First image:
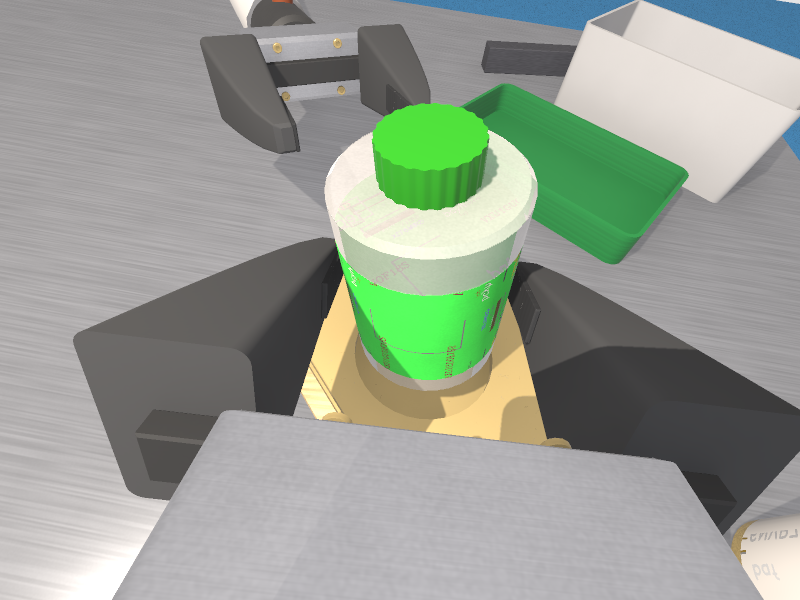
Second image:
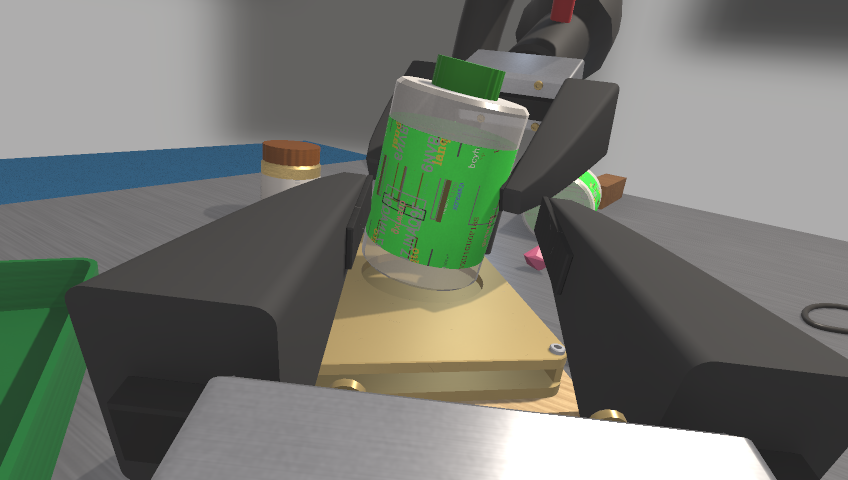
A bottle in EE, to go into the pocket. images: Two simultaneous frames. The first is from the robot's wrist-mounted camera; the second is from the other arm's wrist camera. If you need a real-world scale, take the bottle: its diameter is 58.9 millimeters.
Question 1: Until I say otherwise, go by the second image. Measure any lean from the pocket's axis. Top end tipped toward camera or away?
toward

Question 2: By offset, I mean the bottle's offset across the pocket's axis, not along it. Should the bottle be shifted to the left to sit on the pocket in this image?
No

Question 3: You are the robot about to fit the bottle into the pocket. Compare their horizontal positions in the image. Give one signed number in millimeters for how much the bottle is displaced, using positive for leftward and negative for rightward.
+2 mm

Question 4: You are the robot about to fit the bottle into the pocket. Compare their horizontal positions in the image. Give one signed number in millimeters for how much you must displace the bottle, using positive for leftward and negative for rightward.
-2 mm

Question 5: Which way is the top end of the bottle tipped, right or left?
It's tipped right.

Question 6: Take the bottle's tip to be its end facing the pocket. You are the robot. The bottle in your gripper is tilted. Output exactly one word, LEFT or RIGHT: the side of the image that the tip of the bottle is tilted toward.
LEFT

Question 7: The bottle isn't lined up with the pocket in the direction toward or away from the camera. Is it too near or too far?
Too near

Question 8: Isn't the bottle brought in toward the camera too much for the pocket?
Yes
